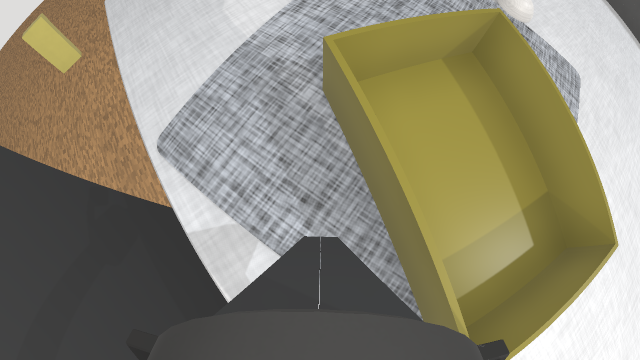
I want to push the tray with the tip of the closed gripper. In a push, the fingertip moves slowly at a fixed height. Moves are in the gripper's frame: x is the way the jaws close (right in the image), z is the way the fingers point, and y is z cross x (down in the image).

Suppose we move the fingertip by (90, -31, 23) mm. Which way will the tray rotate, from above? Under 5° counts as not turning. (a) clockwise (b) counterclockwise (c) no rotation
c

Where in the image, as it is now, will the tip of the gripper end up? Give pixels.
(491, 166)

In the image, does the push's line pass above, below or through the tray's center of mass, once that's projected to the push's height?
Through it
